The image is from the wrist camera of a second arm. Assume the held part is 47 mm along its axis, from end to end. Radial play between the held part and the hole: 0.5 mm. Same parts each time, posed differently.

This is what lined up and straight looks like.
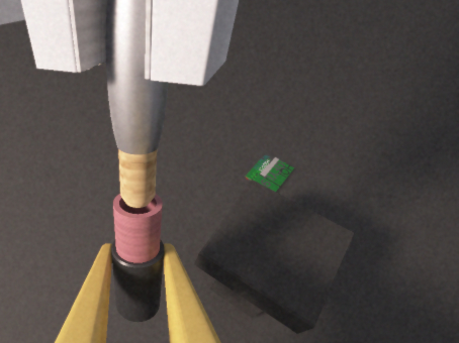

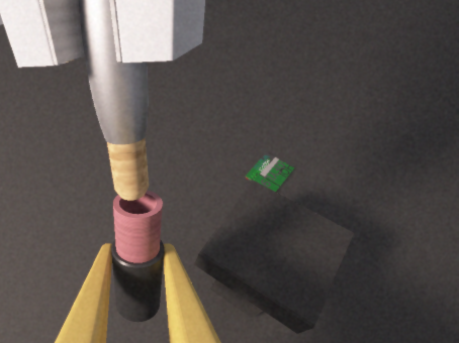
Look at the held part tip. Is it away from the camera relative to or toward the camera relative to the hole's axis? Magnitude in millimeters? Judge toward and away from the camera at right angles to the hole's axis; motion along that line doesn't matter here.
1.3 mm away
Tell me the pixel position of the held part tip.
[132, 193]
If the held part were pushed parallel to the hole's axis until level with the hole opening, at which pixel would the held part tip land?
[132, 199]

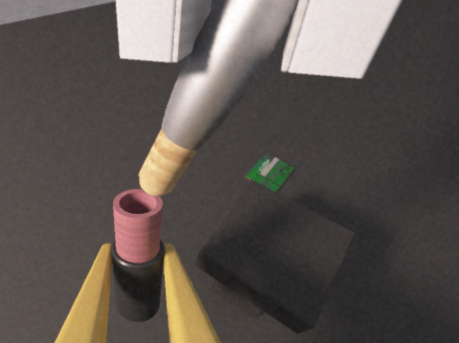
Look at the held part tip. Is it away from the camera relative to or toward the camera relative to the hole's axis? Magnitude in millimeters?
1.8 mm toward
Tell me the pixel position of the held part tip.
[152, 186]
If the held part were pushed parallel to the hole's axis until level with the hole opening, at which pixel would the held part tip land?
[151, 206]

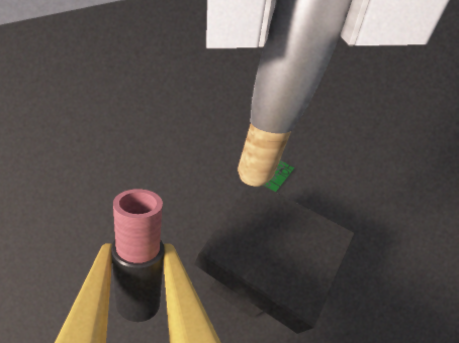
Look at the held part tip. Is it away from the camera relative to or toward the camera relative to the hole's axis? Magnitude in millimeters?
11.3 mm away
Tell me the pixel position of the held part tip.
[253, 178]
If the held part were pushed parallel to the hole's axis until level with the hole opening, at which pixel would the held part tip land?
[248, 194]

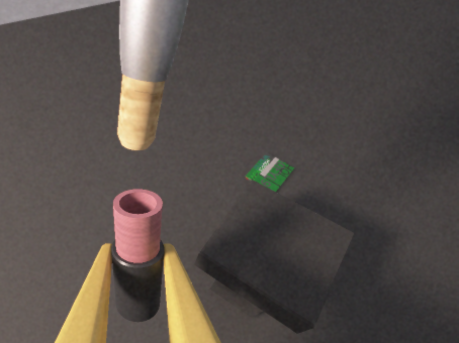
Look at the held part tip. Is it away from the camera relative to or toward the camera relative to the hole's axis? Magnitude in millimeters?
3.5 mm away
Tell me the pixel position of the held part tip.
[135, 143]
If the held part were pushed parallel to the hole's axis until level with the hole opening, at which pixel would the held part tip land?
[135, 195]

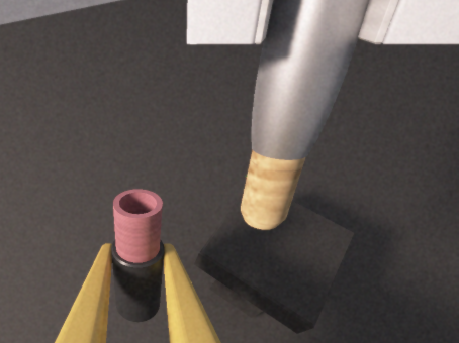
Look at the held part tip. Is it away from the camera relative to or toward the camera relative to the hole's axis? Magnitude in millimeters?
9.5 mm toward
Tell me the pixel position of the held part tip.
[260, 220]
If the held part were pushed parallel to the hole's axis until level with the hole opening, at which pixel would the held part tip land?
[252, 242]

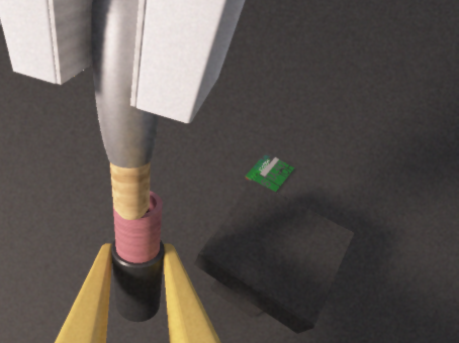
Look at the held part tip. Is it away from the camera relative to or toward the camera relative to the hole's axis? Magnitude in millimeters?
4.3 mm toward
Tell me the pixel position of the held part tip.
[131, 211]
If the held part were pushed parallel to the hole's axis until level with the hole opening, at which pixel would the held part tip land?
[131, 212]
